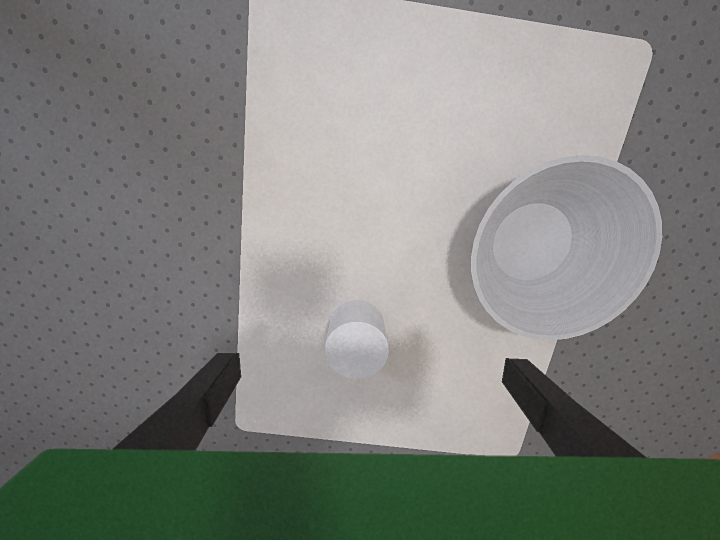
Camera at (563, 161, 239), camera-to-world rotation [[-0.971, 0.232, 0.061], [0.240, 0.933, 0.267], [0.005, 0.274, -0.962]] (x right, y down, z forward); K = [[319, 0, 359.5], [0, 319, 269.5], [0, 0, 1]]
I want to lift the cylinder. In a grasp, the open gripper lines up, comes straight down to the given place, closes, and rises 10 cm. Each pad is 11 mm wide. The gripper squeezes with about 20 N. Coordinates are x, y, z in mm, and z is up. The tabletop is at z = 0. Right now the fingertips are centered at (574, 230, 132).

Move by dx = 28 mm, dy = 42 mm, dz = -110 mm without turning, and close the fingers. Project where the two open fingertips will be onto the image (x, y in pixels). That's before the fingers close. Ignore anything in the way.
(276, 338) and (409, 341)

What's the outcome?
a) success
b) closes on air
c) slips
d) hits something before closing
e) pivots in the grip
a

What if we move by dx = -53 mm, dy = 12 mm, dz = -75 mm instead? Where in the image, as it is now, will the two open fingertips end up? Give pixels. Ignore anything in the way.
(374, 294) and (539, 297)

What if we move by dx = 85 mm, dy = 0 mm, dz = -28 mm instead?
(95, 369) and (304, 373)

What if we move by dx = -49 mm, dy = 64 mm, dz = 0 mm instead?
(400, 468) and (634, 471)

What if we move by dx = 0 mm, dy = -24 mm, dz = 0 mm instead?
(218, 308) and (495, 314)

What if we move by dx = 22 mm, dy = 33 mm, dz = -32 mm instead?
(243, 394) and (440, 397)

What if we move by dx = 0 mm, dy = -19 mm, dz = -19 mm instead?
(241, 301) and (478, 306)

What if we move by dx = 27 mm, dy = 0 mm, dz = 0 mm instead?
(174, 379) and (434, 384)

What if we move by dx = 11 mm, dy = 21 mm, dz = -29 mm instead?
(254, 373) and (459, 377)
